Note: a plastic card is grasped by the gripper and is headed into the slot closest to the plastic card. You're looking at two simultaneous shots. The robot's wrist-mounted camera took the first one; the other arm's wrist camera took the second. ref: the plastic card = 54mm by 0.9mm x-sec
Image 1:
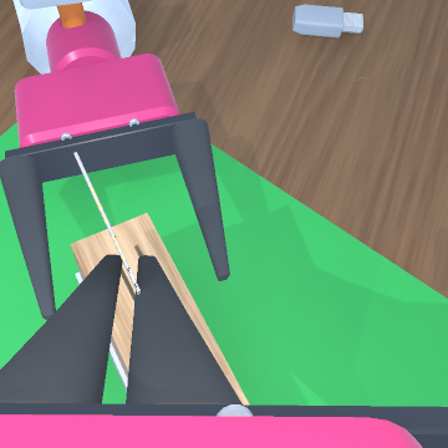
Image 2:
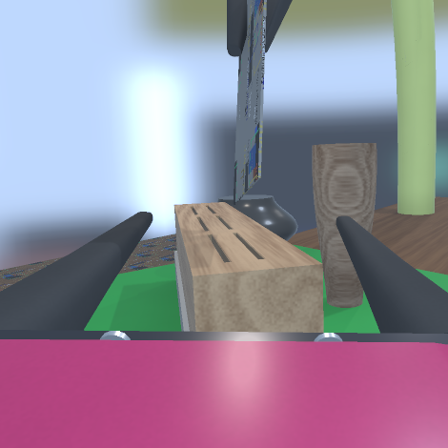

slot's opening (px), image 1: (139,306)
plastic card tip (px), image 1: (136,290)
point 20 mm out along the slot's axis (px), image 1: (137,289)
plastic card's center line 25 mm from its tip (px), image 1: (133,282)
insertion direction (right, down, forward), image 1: [-0.03, 0.40, 0.92]
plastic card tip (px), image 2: (244,193)
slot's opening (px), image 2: (245,243)
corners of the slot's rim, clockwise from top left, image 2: (232,232), (236,232), (264,258), (258,258)
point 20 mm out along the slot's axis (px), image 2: (243,190)
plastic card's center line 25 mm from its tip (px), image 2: (247,128)
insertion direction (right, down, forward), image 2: [0.03, 0.99, 0.16]
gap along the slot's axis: 18.8 mm
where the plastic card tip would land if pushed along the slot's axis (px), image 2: (246,243)
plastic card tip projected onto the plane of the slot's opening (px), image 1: (138,306)
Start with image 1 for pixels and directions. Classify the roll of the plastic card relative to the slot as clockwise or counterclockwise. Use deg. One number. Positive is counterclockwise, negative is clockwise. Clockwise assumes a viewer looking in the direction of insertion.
-1
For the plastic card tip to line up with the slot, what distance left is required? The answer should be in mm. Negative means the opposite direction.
-0.3
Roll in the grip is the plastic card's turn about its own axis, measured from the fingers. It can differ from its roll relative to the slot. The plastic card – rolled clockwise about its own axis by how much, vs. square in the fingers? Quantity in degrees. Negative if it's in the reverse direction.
-26
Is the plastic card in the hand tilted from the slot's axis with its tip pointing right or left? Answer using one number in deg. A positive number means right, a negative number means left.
2
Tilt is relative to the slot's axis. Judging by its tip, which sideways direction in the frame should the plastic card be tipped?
Left
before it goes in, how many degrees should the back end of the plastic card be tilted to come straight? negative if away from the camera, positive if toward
-16°
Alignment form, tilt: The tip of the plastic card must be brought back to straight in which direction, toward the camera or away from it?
The tip must be brought back 16° toward the camera.
